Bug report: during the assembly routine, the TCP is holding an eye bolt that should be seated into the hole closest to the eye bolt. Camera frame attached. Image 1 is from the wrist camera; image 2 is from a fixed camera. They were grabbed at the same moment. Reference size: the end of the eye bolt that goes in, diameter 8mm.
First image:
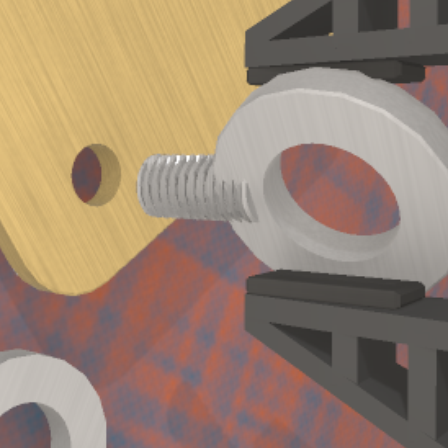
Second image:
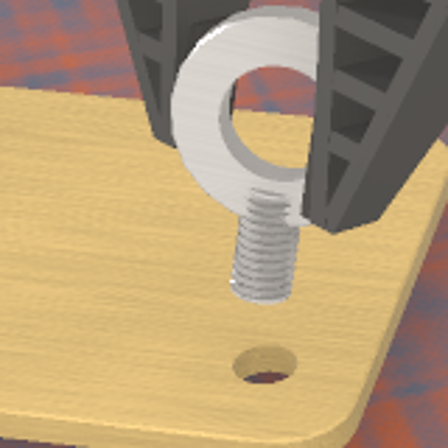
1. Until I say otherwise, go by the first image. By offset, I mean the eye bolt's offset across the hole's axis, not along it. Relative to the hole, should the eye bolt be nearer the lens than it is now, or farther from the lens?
Farther
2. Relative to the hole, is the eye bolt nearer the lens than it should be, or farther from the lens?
Nearer
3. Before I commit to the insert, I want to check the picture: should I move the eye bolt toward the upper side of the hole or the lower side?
Move it toward the upper side in the picture.
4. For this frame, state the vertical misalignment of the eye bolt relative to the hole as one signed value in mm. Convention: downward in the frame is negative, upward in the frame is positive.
-1.1 mm
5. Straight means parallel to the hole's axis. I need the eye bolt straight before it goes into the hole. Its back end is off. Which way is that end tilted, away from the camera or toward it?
Away from the camera.
